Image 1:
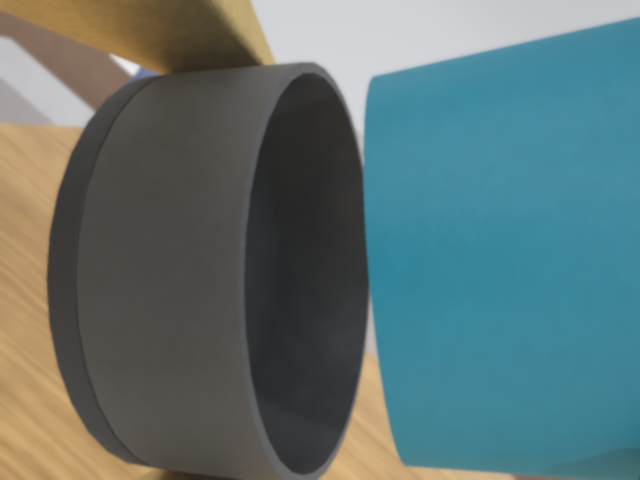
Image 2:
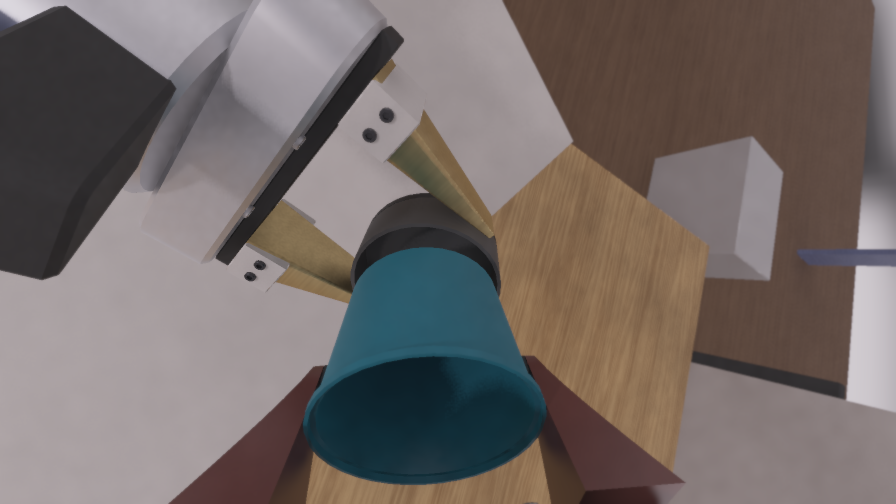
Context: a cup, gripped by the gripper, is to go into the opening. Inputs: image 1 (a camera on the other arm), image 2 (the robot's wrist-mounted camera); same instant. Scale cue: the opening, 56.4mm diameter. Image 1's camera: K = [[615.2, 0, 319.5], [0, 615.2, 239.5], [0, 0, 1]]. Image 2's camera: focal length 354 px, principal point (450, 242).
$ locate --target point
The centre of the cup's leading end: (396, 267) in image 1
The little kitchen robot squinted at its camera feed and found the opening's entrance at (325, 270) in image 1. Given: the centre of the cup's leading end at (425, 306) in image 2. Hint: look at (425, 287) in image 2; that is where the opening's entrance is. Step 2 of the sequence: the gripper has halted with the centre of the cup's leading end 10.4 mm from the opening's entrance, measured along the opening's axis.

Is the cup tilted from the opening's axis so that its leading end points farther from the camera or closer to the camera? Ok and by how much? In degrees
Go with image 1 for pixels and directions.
4.6° closer
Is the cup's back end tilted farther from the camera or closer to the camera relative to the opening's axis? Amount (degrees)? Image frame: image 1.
4.6° farther
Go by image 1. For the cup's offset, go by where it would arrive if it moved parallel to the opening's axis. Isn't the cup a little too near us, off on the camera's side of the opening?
No
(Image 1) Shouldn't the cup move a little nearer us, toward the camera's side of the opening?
Yes
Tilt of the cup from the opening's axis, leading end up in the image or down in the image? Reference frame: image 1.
down
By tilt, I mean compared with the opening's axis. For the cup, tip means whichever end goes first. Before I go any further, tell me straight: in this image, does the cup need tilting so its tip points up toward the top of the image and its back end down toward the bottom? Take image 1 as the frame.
Yes
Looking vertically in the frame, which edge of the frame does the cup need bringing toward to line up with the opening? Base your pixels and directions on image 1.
The bottom edge
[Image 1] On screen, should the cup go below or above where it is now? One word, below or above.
below
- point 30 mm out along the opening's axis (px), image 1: (543, 274)
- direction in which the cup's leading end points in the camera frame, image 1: [-0.97, 0.09, 0.22]
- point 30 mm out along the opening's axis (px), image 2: (416, 349)
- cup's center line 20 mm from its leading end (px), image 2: (426, 350)
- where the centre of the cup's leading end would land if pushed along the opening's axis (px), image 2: (427, 287)
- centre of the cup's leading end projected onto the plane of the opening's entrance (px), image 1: (326, 266)
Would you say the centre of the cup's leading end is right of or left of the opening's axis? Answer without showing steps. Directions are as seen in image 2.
right
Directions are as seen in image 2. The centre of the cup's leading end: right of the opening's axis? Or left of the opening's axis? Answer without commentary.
right
